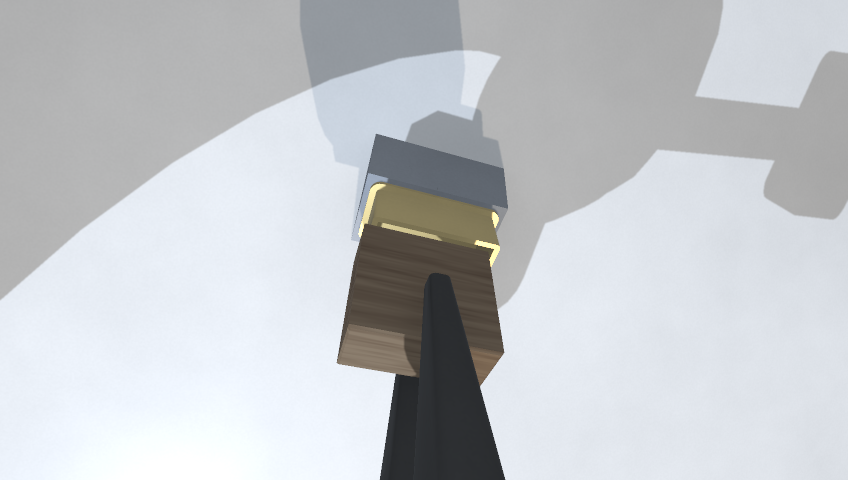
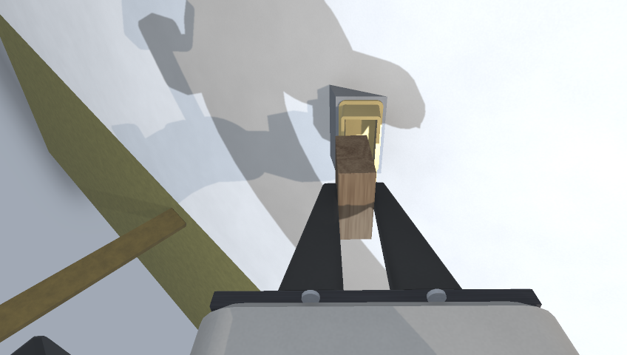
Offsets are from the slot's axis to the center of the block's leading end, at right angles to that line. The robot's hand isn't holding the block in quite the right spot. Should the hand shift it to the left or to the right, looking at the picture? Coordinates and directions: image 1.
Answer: It should shift it to the right.
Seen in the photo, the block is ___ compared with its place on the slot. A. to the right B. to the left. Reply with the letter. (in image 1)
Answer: B
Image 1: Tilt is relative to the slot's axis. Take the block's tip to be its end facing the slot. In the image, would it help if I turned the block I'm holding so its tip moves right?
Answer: No
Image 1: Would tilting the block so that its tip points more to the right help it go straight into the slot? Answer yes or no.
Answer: no
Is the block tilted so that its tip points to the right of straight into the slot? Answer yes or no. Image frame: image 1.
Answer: yes
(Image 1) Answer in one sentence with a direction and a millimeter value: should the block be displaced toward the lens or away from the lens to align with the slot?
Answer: It should be displaced 5.7 mm away from the lens.
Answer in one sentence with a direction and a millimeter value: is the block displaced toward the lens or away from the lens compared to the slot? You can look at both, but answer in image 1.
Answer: It is displaced 5.7 mm toward the lens.
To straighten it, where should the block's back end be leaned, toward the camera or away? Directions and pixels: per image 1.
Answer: It should be leaned toward the camera.
